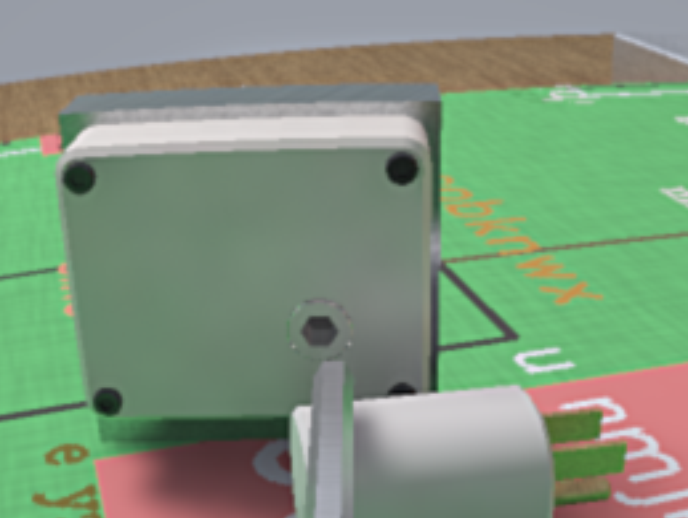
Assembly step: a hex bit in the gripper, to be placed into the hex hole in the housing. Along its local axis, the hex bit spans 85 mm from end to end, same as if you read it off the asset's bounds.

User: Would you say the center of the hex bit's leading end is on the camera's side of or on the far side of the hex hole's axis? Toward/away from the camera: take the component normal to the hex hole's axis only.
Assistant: Camera's side

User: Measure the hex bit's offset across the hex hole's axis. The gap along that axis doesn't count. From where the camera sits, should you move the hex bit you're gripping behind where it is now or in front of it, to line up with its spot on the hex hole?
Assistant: Behind

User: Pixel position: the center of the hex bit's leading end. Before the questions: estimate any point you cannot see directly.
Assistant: [333, 375]

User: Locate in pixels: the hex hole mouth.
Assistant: [319, 331]

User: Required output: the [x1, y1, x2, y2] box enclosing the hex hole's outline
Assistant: [301, 316, 337, 347]

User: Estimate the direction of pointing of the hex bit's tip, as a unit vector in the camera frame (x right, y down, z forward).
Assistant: [0.00, -0.51, 0.86]

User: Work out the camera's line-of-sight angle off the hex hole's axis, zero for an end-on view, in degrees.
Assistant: 25 degrees

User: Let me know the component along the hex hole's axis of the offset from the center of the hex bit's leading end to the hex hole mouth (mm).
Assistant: 23.9 mm

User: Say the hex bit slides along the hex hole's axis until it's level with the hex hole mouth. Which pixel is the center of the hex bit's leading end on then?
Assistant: [337, 320]

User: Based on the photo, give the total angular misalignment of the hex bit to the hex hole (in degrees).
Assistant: 1 degree
